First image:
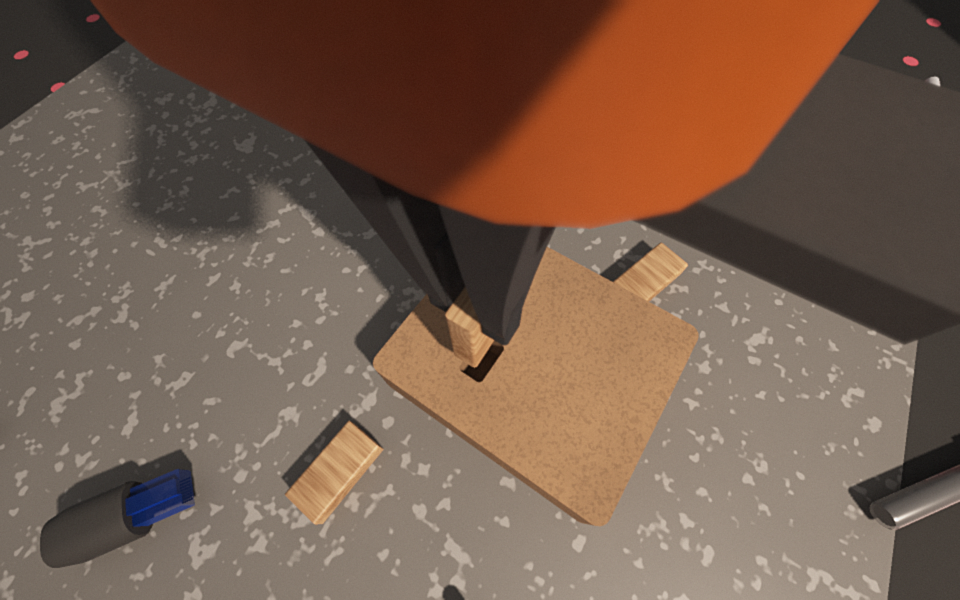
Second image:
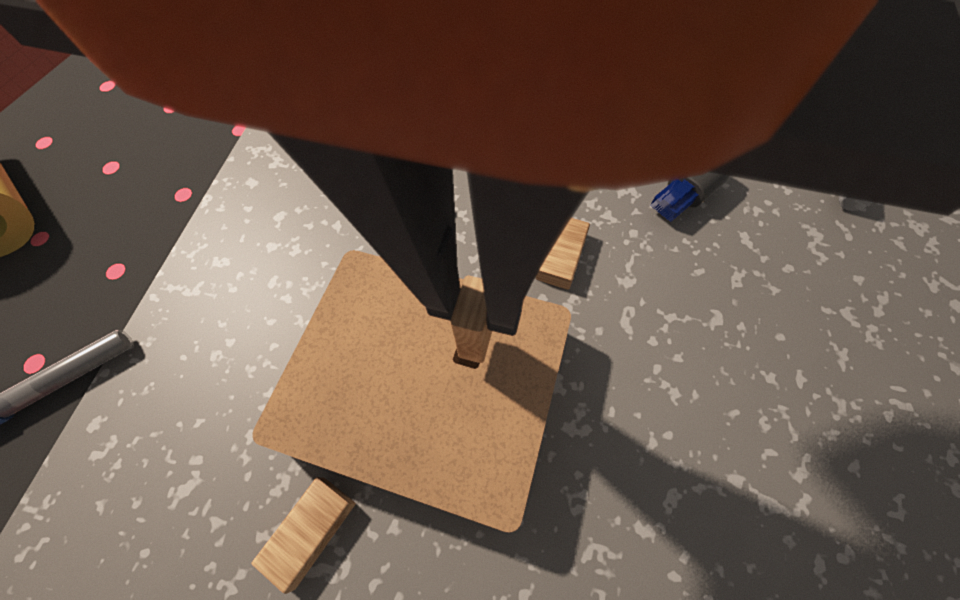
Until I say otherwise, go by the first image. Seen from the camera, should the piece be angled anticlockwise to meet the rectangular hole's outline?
No
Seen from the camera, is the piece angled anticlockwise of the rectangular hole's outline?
Yes
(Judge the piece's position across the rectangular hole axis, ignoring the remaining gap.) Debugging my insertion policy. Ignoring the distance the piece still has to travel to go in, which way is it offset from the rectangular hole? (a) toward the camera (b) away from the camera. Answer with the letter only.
b
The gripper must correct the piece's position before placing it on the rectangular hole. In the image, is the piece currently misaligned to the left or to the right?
To the left
